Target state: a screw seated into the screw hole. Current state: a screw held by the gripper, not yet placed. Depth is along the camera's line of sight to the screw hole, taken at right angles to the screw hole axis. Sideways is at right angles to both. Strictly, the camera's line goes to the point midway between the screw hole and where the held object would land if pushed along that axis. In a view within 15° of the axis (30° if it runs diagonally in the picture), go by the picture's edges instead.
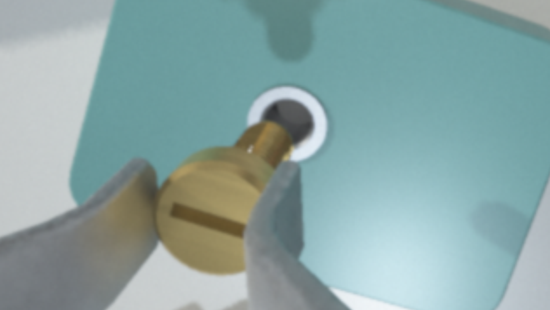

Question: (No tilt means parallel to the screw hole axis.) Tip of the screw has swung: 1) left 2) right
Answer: 2
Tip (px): (267, 145)
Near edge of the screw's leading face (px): (279, 124)
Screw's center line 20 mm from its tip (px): (237, 187)
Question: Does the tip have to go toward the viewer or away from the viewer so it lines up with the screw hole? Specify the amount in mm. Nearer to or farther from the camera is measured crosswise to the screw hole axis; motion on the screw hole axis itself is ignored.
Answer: Away, 3.5 mm
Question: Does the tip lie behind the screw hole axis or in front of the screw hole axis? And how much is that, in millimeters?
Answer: In front, 3.5 mm
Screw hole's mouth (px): (287, 124)
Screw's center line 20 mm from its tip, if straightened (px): (245, 182)
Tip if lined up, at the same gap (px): (265, 164)
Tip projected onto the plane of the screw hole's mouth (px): (289, 108)
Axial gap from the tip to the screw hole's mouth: 26.2 mm
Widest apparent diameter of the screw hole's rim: 48 px
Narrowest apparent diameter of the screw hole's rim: 45 px
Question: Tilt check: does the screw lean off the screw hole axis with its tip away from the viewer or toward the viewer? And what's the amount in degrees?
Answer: Toward, 4°
